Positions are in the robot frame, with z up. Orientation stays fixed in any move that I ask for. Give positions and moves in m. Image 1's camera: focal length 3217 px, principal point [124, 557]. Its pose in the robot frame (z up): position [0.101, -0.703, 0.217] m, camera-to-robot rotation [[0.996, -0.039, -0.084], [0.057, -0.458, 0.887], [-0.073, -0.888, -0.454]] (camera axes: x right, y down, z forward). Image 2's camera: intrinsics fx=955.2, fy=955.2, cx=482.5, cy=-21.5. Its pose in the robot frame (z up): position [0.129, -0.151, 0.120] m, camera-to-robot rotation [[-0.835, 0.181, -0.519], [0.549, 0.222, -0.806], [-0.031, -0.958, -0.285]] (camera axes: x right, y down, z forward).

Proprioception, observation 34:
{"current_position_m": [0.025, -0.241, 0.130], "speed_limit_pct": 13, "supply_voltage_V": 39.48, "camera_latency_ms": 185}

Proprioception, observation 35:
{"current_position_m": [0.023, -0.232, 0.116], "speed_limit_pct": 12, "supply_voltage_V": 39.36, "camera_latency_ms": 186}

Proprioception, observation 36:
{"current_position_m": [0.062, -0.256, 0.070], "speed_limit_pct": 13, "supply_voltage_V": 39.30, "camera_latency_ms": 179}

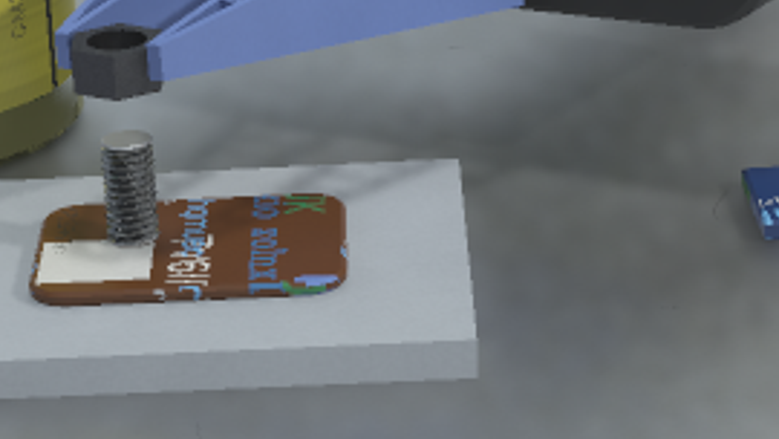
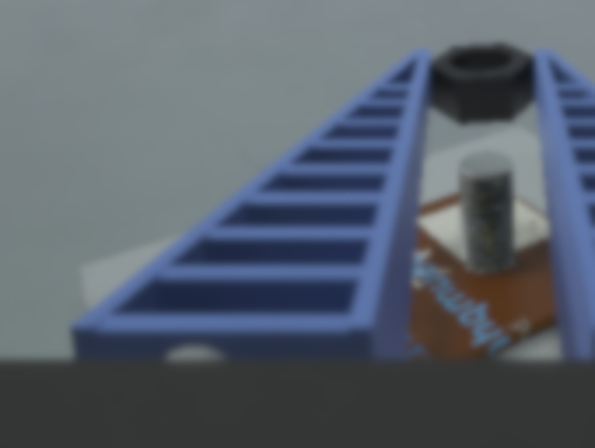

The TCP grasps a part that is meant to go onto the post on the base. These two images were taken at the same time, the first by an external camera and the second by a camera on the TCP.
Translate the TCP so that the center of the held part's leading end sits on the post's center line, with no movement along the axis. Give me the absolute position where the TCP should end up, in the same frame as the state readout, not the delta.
[0.062, -0.255, 0.070]
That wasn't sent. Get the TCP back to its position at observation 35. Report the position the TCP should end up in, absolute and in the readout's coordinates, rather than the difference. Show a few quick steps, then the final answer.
Now at [0.062, -0.256, 0.070]
Move by [-0.039, 0.024, 0.046]
x: 0.062 - 0.039 = 0.023
y: -0.256 + 0.024 = -0.232
z: 0.070 + 0.046 = 0.116
Final answer: [0.023, -0.232, 0.116]
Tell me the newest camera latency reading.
179 ms
